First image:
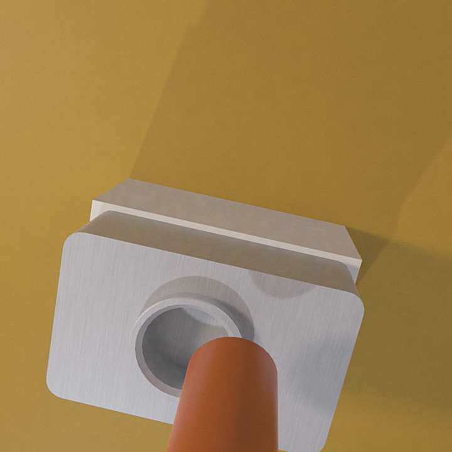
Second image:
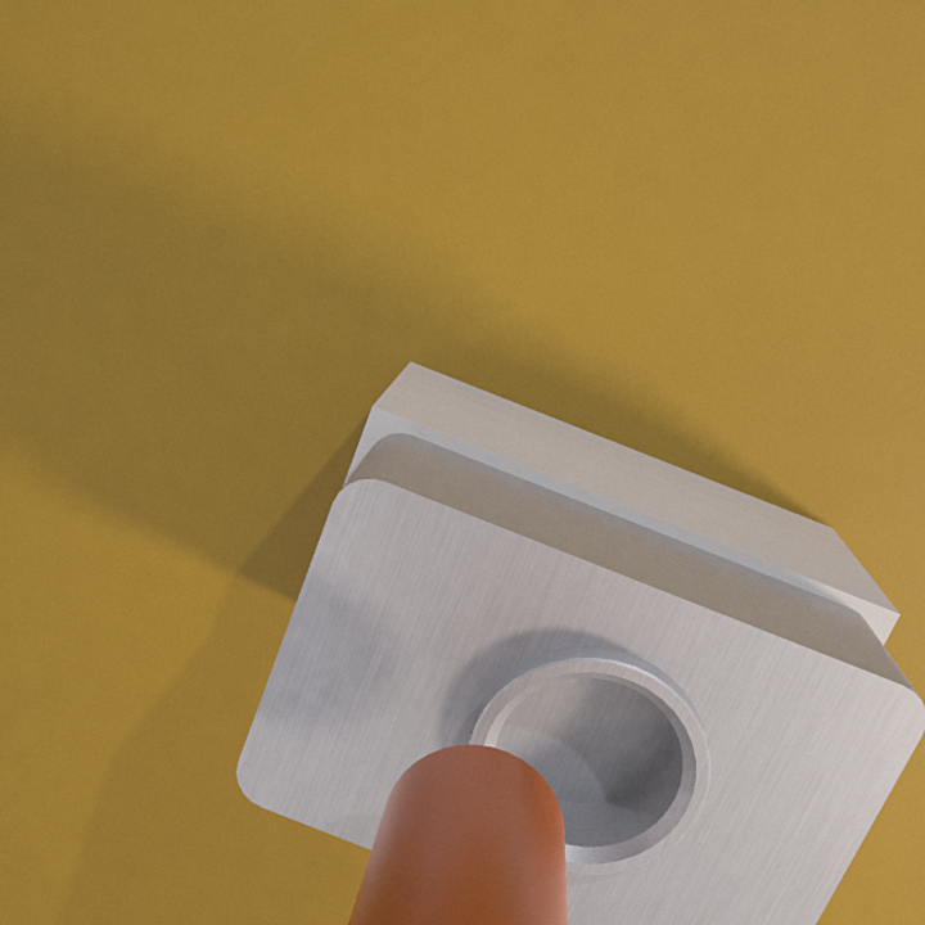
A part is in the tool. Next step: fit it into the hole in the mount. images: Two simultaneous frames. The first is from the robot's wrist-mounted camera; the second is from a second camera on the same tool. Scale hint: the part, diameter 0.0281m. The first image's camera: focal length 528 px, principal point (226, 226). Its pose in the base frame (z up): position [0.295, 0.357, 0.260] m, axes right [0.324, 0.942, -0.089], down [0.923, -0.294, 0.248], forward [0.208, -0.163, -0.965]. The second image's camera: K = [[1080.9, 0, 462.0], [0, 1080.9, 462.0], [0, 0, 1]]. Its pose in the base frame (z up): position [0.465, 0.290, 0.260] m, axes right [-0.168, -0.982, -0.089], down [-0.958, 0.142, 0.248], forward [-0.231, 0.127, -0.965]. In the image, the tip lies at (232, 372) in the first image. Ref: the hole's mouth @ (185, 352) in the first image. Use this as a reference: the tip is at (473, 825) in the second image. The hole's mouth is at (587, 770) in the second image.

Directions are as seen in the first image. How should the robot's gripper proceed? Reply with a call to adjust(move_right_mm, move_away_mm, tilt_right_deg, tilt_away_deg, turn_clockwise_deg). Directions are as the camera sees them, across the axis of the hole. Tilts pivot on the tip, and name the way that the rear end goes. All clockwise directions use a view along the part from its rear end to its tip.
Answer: adjust(-16.5, 7.2, -2, -6, 0)
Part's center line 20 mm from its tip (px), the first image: (227, 416)
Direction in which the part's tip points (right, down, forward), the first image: [0.09, -0.35, 0.93]
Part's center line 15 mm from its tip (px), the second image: (467, 875)
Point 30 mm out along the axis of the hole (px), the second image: (592, 880)
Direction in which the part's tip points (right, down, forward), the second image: [0.07, -0.14, 0.99]
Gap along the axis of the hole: 17.4 mm
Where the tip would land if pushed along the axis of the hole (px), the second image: (481, 767)
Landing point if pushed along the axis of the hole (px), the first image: (236, 346)
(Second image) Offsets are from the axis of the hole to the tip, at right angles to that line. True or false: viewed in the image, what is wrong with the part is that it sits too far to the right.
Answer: False
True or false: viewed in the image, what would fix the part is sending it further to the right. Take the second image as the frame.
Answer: True
